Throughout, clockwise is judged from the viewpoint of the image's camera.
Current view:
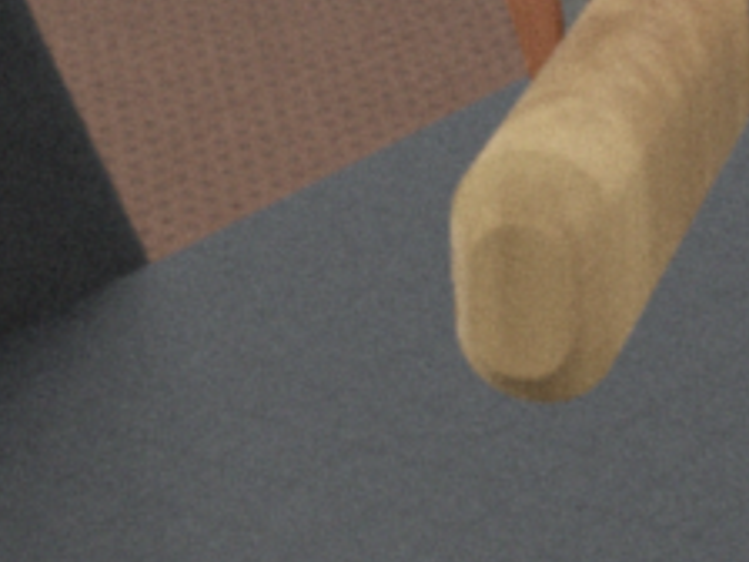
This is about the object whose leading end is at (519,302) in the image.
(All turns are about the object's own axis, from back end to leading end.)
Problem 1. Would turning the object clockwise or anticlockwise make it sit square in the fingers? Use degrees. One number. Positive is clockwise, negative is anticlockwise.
-12
